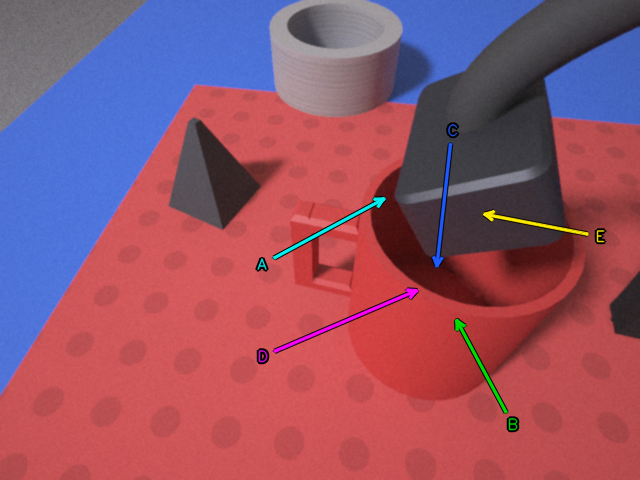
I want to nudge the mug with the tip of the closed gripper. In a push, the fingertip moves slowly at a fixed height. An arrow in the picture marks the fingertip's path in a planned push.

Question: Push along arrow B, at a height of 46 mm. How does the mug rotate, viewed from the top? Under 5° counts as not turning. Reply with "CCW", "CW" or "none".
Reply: none
